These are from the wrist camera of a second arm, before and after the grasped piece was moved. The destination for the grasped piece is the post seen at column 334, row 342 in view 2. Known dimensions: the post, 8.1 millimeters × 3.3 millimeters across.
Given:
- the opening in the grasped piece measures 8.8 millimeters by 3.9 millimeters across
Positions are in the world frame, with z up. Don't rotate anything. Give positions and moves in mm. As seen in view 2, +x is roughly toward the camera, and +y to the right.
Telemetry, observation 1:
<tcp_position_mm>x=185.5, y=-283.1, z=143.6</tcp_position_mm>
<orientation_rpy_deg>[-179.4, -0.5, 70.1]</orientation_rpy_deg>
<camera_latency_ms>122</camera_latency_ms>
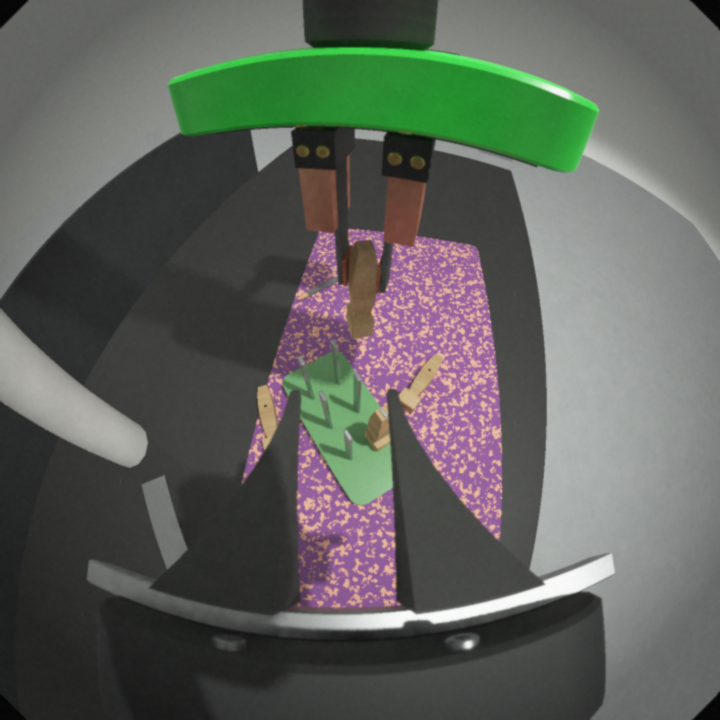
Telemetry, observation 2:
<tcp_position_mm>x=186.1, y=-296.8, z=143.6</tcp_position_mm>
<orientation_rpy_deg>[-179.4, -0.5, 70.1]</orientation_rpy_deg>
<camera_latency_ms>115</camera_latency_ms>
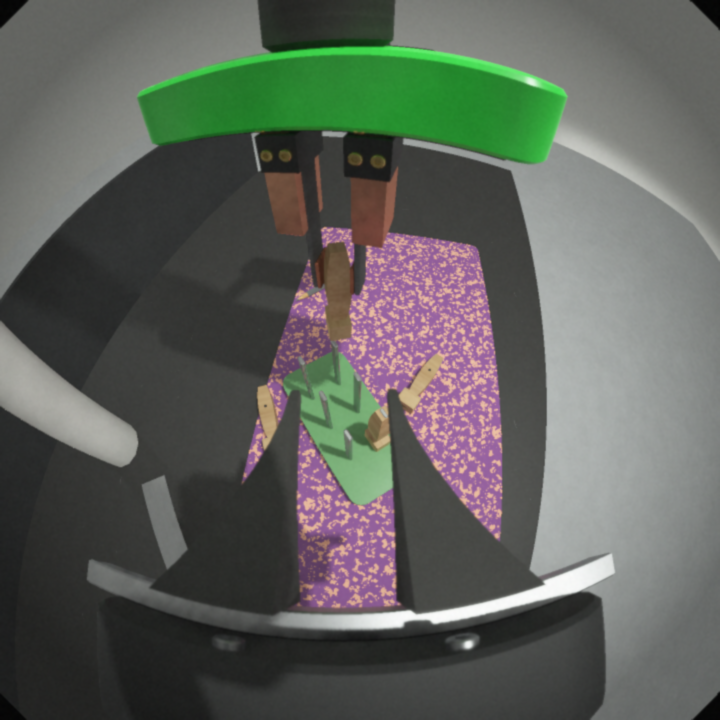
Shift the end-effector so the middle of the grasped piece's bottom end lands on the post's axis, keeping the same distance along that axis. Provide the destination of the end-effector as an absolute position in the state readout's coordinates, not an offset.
x=178.6, y=-300.6, z=143.6
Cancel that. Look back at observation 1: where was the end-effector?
x=185.5, y=-283.1, z=143.6
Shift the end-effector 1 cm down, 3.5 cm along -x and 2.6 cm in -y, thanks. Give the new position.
x=151.1, y=-322.8, z=133.6
